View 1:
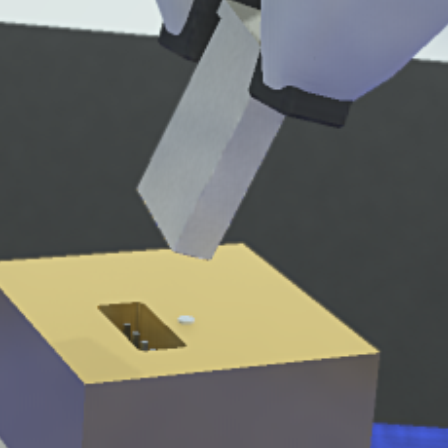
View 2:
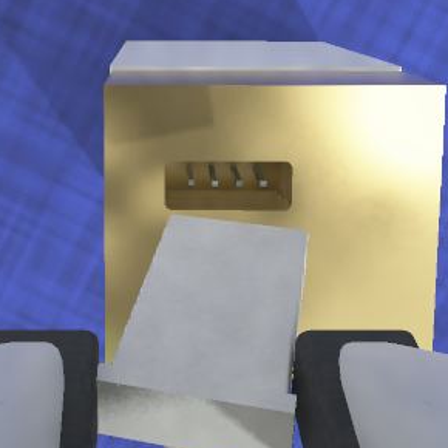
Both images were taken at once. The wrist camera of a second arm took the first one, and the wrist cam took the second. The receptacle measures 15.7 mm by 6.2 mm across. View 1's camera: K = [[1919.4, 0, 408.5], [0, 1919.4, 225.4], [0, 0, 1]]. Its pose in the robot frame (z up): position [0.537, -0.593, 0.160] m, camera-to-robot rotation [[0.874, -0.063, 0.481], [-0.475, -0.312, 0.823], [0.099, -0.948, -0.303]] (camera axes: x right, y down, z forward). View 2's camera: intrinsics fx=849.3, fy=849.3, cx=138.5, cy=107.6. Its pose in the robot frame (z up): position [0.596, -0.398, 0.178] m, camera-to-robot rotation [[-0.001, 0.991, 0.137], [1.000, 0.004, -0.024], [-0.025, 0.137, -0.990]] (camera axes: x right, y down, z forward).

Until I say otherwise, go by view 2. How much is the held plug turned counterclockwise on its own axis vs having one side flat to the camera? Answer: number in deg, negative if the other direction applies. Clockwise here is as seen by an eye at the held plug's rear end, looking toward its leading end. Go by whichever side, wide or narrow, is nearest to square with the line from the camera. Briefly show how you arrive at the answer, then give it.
Across its leading end, its midline runs from x=170, y=233 to x=307, y=250
Square to the camera, that would run from x=171, y=223 to x=305, y=260
So it's rolled about 10° counterclockwise
=> 10
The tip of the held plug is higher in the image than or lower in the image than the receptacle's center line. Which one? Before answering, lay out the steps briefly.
Leading end at x=237, y=241, receptacle at x=228, y=185
Gap along the axis ≈ 12.7 mm
Pushed straight in, it lands at x=228, y=211
Its miss has a component of 26.0 px down in the image
Scale that way ≈ 7.9 px/mm
Offset = 26.0 / 7.9 = 3.3 mm
=> lower
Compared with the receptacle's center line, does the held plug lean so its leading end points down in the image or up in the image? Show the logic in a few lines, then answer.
Leading end at x=237, y=241
20 mm back along its center line: x=204, y=368
If it were straight, that would be at x=258, y=310
The difference has a component of 65.3 px down in the image
At about 10.94 px/mm, that's 65.3 / 10.94 = 6.0 mm
Its rear end leans asin(6.0 / 20) = 17° that way, so its leading end points up in the image
=> up
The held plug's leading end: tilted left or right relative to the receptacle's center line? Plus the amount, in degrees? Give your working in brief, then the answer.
Leading end at x=237, y=241
20 mm back along its center line: x=204, y=368
If it were straight, that would be at x=258, y=310
The difference has a component of 51.0 px left
At about 11.5 px/mm, that's 51.0 / 11.5 = 4.4 mm
Its rear end leans asin(4.4 / 20) = 13° that way, so its leading end points right
=> right, 13 degrees
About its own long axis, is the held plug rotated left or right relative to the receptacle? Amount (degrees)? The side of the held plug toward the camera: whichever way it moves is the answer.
right, 1 degree
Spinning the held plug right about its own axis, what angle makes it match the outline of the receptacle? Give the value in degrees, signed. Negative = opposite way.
-1
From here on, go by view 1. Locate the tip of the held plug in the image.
x=172, y=225
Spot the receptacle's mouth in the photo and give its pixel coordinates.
x=141, y=325
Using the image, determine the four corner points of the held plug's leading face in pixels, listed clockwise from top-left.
x=134, y=188, x=173, y=199, x=211, y=262, x=171, y=252
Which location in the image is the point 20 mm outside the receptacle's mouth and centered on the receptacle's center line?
x=150, y=168
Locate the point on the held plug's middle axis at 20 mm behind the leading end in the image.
x=244, y=83
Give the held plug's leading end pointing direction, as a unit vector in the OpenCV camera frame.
[-0.46, 0.83, 0.32]
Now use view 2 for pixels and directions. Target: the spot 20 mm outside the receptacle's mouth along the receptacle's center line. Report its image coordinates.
x=244, y=231
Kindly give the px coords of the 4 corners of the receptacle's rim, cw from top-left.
x=164, y=160, x=292, y=161, x=291, y=210, x=164, y=209
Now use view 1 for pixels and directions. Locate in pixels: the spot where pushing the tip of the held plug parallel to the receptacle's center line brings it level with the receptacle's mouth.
x=166, y=323
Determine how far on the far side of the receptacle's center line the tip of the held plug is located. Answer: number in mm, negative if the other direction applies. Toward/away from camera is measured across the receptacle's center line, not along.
1.3
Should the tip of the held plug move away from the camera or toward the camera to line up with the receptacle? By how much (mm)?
toward, 1.3 mm
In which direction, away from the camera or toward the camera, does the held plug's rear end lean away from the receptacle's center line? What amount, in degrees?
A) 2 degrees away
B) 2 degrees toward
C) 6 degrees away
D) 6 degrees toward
D
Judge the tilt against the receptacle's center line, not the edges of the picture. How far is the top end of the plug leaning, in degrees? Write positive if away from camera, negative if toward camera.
-6°
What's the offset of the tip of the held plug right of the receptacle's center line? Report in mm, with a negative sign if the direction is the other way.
3.0
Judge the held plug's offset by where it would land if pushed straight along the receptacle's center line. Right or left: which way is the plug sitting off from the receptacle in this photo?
right
